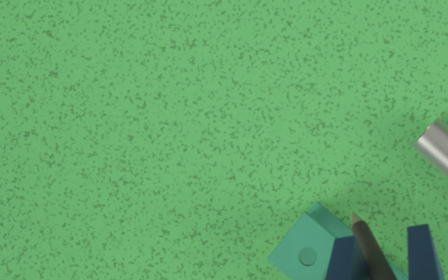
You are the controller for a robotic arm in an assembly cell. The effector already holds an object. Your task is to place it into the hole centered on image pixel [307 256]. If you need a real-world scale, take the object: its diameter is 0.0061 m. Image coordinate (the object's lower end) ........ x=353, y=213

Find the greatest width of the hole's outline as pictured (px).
19 px
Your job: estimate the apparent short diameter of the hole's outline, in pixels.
19 px
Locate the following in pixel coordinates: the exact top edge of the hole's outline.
x=307, y=247
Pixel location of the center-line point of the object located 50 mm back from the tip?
x=369, y=249
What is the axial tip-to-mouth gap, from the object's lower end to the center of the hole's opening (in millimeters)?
9.2 mm
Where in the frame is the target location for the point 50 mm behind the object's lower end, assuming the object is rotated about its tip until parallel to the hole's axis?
x=333, y=246
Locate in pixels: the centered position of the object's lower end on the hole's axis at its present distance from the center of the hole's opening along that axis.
x=302, y=263
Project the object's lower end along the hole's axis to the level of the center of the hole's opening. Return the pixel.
x=355, y=209
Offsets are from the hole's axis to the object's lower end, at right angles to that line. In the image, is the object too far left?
No
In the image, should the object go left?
Yes
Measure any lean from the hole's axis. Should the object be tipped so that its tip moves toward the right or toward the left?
Its tip should move toward the right.
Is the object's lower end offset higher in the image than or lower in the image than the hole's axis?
Higher
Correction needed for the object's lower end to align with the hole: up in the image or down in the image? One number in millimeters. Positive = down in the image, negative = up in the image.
+20.3
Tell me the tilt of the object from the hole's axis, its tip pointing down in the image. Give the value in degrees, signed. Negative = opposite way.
-1
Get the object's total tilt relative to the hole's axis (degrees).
12 degrees
